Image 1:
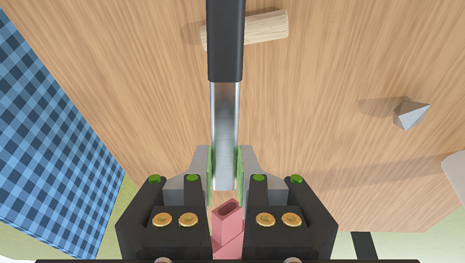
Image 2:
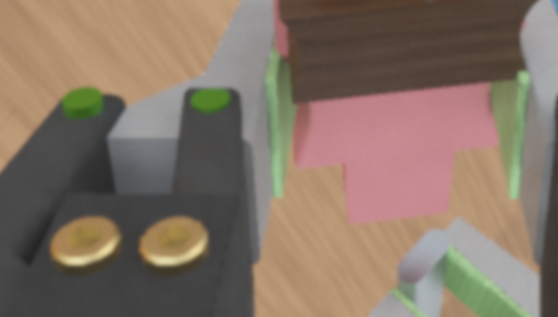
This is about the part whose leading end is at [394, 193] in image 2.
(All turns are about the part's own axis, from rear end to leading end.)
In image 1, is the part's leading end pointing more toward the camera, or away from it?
toward
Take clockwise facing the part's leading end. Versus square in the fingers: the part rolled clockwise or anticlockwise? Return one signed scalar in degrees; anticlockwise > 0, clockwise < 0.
-7.6
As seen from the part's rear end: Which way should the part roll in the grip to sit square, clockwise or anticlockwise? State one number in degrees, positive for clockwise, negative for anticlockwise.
+7.6
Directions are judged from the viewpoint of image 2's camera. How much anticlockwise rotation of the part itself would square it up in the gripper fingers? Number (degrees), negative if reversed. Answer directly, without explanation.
-7.6
